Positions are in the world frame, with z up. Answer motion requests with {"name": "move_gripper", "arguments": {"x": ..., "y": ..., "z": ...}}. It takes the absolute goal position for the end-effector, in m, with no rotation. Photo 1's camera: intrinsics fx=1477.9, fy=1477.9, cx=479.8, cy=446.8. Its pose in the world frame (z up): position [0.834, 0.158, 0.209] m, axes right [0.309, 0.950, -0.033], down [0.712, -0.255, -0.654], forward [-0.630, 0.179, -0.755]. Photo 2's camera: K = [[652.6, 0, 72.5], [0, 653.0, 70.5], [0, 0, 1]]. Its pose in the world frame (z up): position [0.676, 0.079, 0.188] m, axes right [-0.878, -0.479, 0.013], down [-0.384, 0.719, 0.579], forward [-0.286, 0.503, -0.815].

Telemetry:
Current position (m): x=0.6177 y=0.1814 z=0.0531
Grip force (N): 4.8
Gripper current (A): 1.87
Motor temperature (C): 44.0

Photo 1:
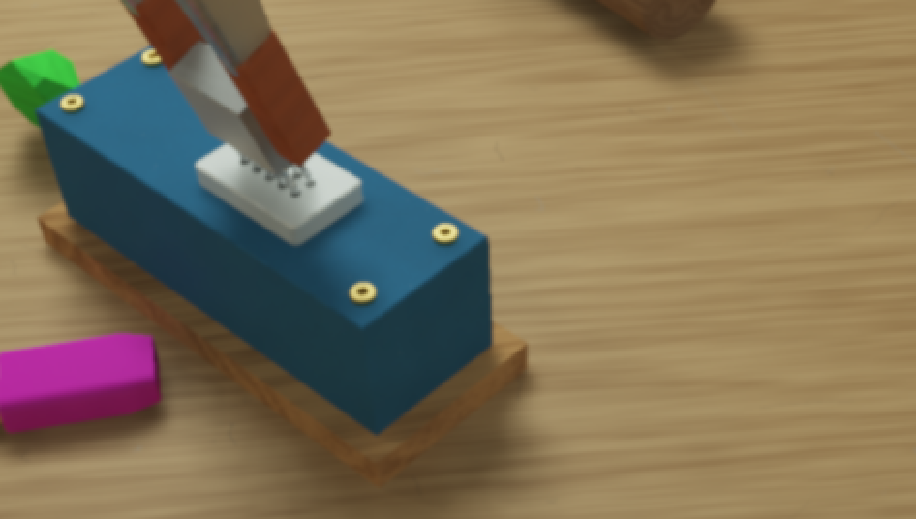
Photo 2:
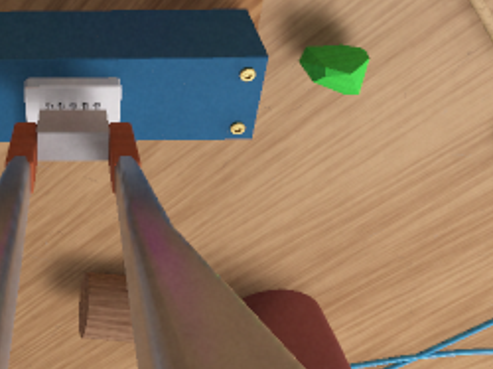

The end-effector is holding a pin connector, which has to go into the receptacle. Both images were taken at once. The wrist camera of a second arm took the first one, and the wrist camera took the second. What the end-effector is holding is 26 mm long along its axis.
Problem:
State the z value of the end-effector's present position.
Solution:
0.0531 m
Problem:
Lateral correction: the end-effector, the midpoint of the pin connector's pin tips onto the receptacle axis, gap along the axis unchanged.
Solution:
{"name": "move_gripper", "arguments": {"x": 0.6177, "y": 0.1814, "z": 0.0531}}
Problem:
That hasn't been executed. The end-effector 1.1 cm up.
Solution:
{"name": "move_gripper", "arguments": {"x": 0.6177, "y": 0.1814, "z": 0.0641}}
